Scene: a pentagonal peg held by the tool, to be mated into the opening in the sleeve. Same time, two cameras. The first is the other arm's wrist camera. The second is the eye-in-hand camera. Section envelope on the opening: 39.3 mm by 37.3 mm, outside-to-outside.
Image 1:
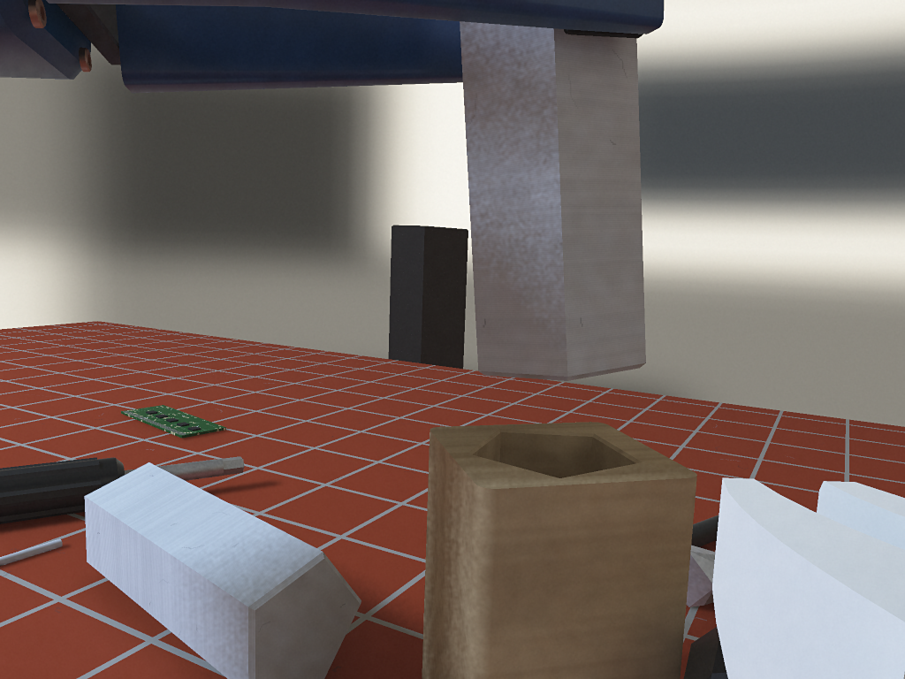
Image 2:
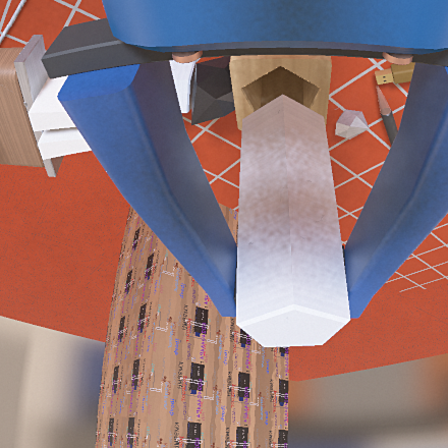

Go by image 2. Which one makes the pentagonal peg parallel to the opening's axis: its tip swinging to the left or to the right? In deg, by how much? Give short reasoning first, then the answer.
Tip at (283,125)
50 mm back along its center line: (287,203)
If it were straight, that would be at (281,208)
The difference has a component of 5.7 px to the right
At about 2.38 px/mm, that's 5.7 / 2.38 = 2.4 mm
Its back end leans asin(2.4 / 50) = 3° that way, so its tip points to the left
Answer: 3° right

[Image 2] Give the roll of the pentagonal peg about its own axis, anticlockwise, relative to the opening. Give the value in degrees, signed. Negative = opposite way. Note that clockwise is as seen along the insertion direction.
0

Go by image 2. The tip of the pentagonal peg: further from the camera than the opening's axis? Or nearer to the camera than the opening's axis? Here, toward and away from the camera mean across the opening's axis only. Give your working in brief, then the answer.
Image 2: tip at (283,125), opening at (281,97)
Image 1: tip at (559,368), opening at (551,449)
Let g be the gap along the axis, d the offset away from image 2's camera, and s the offset to the right in image 2
s ≈ 1.5 mm
In image 2 it looks 14.1 mm out along the axis: 0.66 g + 0.75 d = 14.1
In image 1 it looks 19.7 mm out along the axis: 0.96 g + 0.1 d + 0.26 s = 19.7
Solving: g = 20.0 mm, d = 1.2 mm
Answer: further

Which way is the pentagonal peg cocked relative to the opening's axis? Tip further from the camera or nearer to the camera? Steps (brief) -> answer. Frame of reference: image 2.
If it were straight, the pentagonal peg would be seen about 45° from end-on
It's seen about 40° from end-on
Its back end leans 45 - 40 = 5° nearer to the camera, so its tip points further from the camera
Answer: further
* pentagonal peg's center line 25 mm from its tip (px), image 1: (555,264)
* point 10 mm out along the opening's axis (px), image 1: (554,409)
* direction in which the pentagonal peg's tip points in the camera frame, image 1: [0.06, 0.99, 0.10]
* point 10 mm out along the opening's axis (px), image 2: (280,110)
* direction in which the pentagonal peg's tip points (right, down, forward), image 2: [-0.04, -0.90, 0.43]
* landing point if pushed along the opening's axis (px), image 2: (283,99)
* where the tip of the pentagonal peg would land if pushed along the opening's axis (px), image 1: (554,447)

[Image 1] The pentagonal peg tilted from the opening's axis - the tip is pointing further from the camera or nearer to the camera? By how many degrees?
1° nearer

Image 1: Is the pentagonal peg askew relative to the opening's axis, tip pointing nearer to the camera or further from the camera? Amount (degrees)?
1° nearer
